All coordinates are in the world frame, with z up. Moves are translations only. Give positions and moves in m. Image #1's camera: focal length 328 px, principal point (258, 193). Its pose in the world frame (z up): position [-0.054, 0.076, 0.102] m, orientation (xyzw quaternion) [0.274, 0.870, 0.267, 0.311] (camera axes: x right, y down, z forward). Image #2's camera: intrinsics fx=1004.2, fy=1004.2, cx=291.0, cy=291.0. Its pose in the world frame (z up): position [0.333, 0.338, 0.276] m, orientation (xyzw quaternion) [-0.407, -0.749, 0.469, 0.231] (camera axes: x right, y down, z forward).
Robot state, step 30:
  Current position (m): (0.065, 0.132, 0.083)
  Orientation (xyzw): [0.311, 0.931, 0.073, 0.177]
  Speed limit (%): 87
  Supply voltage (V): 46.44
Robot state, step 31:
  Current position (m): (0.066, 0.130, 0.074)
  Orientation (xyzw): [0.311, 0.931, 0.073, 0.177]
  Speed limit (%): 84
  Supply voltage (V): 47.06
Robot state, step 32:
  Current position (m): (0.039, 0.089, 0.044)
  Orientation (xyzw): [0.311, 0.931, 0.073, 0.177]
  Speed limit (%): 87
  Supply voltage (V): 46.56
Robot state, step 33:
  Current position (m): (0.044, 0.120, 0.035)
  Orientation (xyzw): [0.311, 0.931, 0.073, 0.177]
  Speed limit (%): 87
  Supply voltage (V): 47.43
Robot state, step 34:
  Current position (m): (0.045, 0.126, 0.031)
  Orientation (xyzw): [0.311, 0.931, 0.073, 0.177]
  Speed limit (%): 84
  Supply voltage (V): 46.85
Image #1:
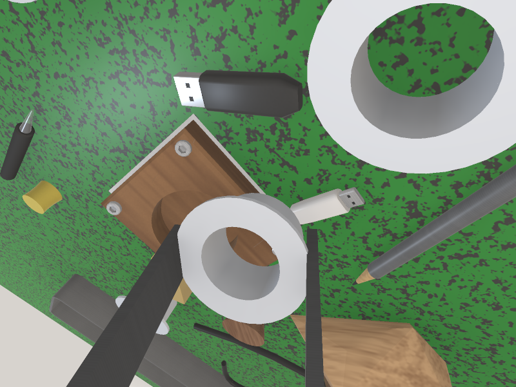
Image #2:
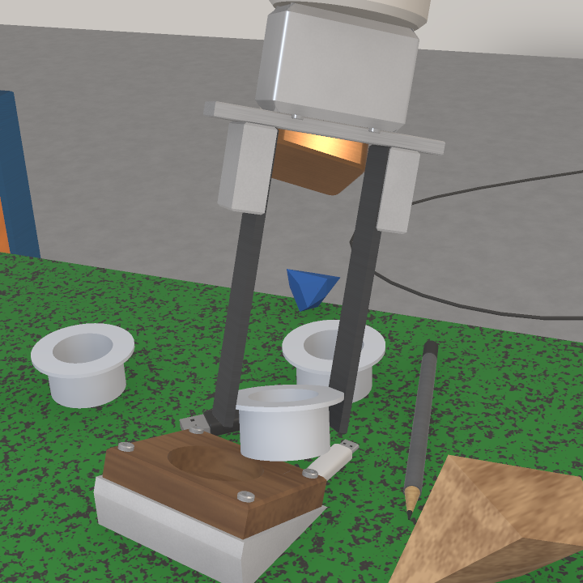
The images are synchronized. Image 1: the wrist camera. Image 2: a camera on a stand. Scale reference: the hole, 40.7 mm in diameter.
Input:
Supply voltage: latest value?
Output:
46.85 V

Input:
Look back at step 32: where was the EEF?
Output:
(0.039, 0.089, 0.044)
